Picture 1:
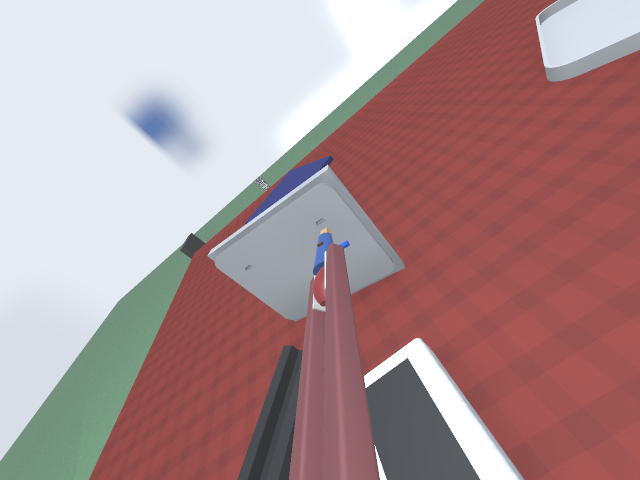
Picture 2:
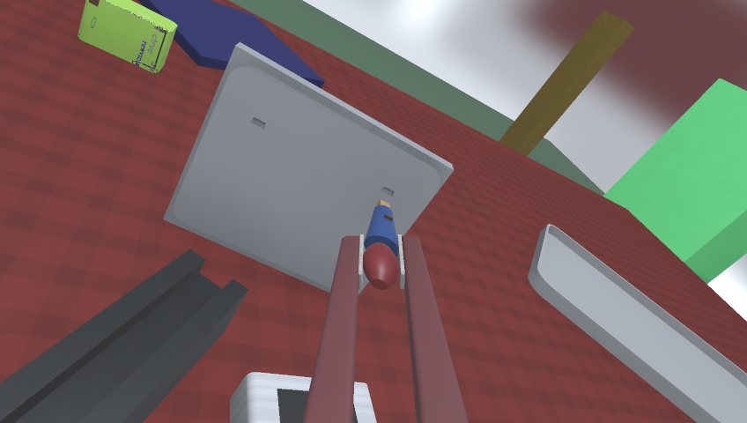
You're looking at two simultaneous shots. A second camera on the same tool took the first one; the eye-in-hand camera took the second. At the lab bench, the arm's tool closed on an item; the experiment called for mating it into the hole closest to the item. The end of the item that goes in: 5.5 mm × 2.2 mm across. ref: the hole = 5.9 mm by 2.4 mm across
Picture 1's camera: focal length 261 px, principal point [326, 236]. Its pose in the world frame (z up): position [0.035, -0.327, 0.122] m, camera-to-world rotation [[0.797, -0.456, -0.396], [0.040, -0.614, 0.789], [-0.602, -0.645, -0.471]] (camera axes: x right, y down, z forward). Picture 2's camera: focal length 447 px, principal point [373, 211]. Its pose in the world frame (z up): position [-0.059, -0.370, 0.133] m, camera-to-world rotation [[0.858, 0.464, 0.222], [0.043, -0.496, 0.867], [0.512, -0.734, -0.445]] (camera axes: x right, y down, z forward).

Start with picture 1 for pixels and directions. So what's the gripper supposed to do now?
Swing the item's back end 3 deg toward the camera, pivoting on its leading end. Shift the item 2.5 mm left and 2.6 mm toward the camera. Then slide it straight in.
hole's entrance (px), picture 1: [320, 221]
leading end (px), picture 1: [324, 230]
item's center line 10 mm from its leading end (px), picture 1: [325, 242]
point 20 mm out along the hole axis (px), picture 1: [319, 244]
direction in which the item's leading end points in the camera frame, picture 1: [-0.02, -0.64, 0.77]
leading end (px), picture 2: [383, 203]
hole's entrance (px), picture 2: [387, 191]
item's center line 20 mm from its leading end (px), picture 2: [382, 234]
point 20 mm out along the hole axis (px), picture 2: [389, 218]
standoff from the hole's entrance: 4.2 mm
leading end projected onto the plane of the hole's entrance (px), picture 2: [383, 198]
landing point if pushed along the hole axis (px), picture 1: [324, 225]
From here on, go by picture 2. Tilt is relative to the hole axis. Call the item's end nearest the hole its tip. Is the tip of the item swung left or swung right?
It's swung right.
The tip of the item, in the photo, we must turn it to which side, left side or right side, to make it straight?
left
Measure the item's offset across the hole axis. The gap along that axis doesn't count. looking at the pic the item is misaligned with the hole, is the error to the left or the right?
to the left
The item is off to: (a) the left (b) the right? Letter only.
a
